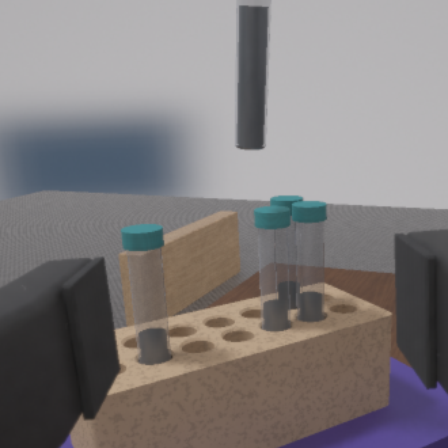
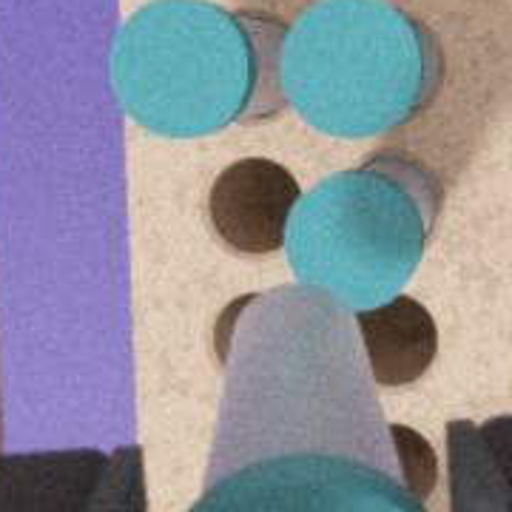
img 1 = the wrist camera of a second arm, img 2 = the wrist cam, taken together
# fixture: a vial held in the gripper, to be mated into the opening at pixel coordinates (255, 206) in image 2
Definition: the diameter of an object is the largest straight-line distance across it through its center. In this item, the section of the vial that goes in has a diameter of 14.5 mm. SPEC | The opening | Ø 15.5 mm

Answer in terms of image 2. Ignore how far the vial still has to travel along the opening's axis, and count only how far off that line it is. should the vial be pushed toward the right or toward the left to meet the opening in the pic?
toward the left
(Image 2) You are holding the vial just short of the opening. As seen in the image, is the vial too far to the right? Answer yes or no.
Yes
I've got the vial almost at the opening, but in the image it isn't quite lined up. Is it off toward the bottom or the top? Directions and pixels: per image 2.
bottom
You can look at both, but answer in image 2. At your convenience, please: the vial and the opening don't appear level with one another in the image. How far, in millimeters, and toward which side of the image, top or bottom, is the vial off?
Toward the bottom, 8.5 mm
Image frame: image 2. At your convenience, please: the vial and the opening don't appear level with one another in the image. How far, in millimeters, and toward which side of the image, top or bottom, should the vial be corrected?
Toward the top, 8.5 mm
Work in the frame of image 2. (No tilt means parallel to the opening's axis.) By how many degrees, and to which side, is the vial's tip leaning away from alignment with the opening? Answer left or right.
7.7 degrees, left
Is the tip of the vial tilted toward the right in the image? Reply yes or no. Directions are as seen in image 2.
no
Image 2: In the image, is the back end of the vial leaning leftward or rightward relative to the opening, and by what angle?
Rightward, 7.7°
